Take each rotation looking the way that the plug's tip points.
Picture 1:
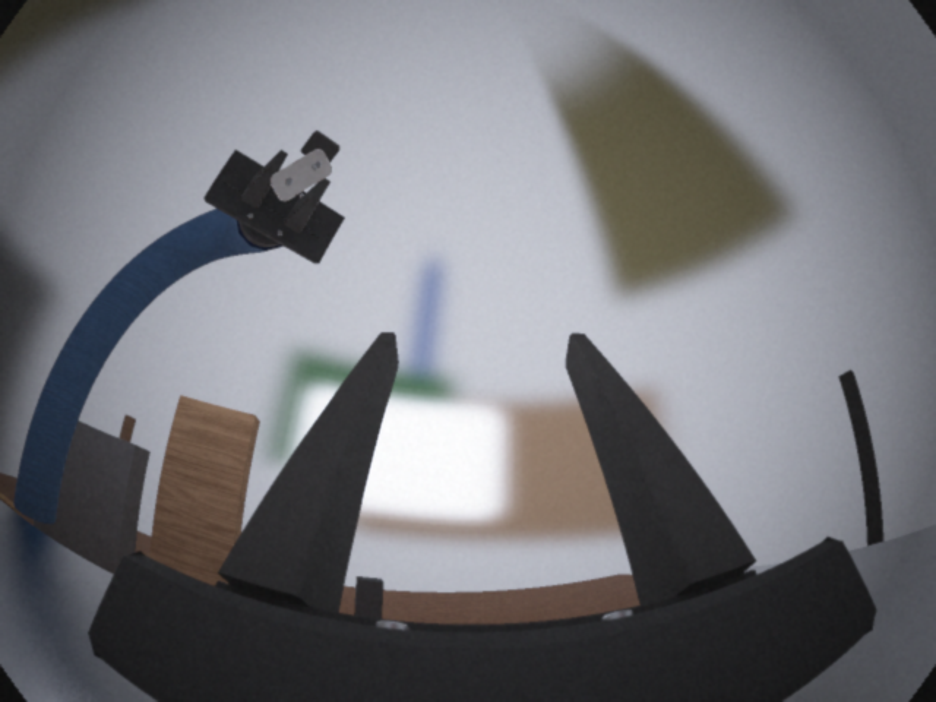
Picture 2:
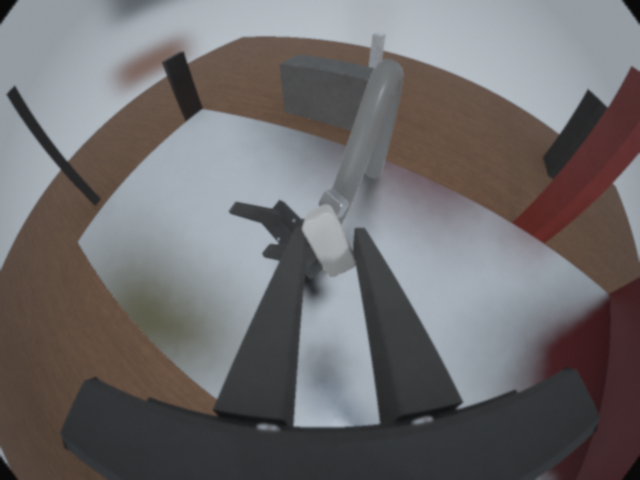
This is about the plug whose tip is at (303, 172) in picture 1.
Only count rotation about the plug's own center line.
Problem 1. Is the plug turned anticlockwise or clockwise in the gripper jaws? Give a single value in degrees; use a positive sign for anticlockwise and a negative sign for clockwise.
27

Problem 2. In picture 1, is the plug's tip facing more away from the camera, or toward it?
toward
